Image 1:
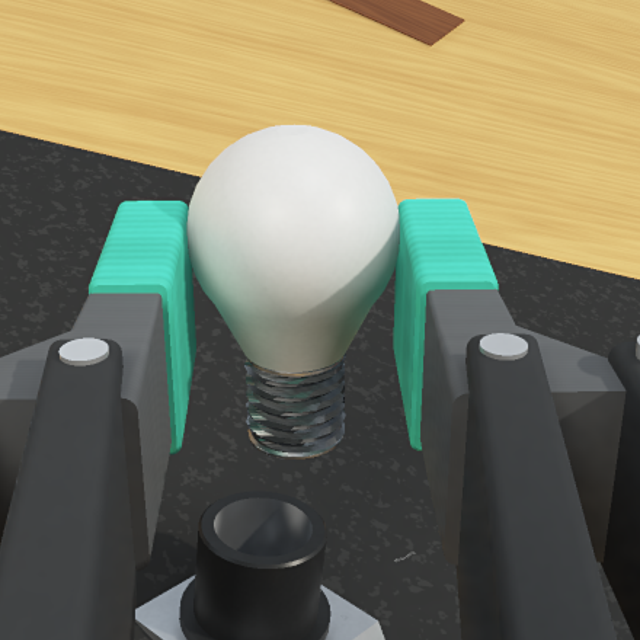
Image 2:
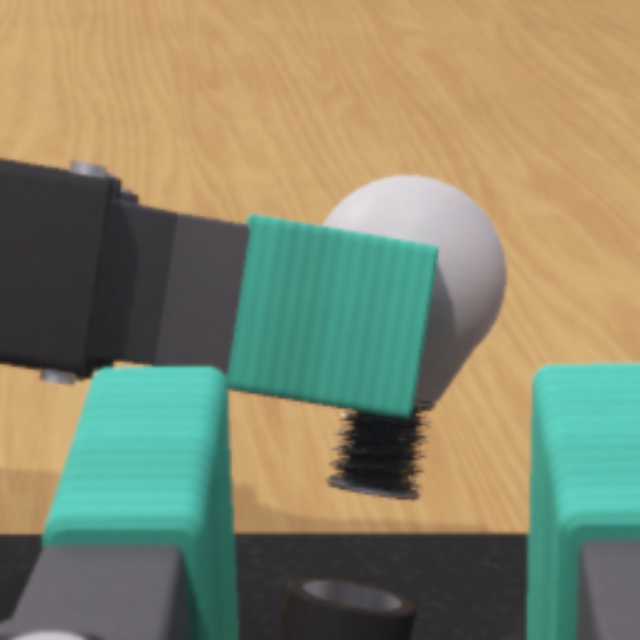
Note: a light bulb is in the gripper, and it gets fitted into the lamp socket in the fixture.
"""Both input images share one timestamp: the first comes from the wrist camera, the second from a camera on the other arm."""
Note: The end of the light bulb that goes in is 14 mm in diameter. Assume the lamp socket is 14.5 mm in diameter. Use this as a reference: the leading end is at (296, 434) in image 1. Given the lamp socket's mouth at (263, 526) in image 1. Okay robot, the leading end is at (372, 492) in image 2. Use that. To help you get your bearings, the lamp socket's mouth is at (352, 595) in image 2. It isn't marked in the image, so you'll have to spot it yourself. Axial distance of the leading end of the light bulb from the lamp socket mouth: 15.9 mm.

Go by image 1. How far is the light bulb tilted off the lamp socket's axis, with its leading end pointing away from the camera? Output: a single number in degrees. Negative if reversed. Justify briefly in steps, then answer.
Leading end at (296, 434)
30 mm back along its center line: (293, 237)
If it were straight, that would be at (316, 237)
The difference has a component of 2.0 px toward the camera
At about 2.78 px/mm, that's 2.0 / 2.78 = 0.7 mm
Its rear end leans asin(0.7 / 30) = 1° that way, so its leading end points away from the camera
So: 1
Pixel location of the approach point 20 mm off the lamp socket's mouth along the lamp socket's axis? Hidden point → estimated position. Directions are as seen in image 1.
(274, 407)
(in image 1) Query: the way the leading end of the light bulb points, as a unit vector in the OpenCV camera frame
[-0.01, 0.90, 0.44]
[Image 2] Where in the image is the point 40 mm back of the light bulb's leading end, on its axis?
(419, 209)
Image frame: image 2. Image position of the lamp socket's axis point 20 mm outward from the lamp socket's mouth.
(378, 460)
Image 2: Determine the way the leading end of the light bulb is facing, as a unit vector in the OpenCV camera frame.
[-0.17, 0.98, 0.10]
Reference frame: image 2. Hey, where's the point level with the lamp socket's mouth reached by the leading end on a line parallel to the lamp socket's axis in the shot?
(352, 600)
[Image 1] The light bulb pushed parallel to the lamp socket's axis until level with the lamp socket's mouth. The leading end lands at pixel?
(286, 527)
